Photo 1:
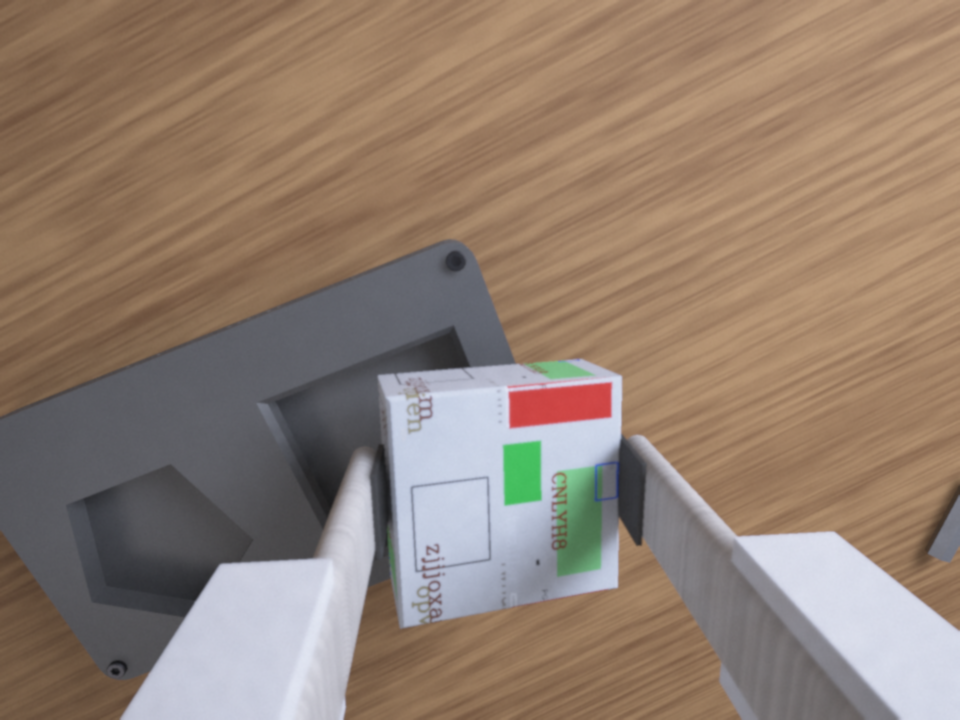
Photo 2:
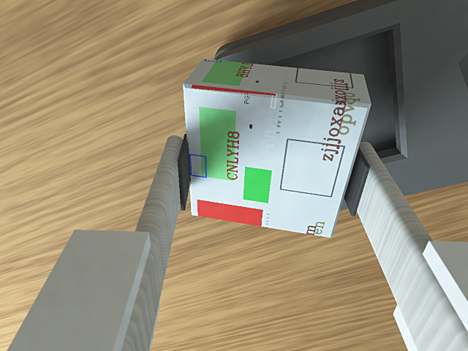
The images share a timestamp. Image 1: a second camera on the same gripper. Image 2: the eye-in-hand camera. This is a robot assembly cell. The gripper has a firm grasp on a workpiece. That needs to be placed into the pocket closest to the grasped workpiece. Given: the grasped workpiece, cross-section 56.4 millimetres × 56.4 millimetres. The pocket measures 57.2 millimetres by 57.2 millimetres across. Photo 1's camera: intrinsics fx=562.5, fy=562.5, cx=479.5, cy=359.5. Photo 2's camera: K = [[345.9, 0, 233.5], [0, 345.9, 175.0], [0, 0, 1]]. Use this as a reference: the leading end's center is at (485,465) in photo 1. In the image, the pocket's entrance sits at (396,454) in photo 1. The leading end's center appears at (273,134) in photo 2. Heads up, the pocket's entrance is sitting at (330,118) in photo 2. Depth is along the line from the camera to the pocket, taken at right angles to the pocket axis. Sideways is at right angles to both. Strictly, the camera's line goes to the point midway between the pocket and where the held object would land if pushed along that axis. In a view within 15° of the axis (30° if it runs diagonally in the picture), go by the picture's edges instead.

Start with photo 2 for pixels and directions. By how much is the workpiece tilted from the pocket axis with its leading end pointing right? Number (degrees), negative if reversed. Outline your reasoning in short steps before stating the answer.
Leading end at (273,134)
20 mm back along its center line: (267,162)
If it were straight, that would be at (277,160)
The difference has a component of 10.3 px left
At about 2.81 px/mm, that's 10.3 / 2.81 = 3.7 mm
Its rear end leans asin(3.7 / 20) = 11° that way, so its leading end points right
Final answer: 11
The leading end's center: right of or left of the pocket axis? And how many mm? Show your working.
Leading end at (273,134), pocket at (330,118)
Gap along the axis ≈ 14.3 mm
Pushed straight in, it lands at (270,119)
Its miss has a component of 57.2 px left
Scale that way ≈ 2.36 px/mm
Offset = 57.2 / 2.36 = 24.2 mm
Final answer: 24.2 mm left
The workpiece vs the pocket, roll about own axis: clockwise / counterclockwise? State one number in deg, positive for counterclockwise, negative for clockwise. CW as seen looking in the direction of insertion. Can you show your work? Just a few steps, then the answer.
Across its leading end, its midline runs from (207,126) to (342,143)
Matched to the pocket, that would run from (211,145) to (343,121)
So it's rolled about 20° clockwise
Final answer: -20
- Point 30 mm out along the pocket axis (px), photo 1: (389,504)
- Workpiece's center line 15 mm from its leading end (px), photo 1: (501,486)
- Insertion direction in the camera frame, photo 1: [-0.08, -0.25, 0.96]
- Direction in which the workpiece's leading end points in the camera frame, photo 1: [-0.25, -0.18, 0.95]
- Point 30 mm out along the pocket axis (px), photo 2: (347,152)
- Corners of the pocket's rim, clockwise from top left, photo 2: (248,75), (394,29), (402,155), (281,185)
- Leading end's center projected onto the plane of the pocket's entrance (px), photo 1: (481,444)
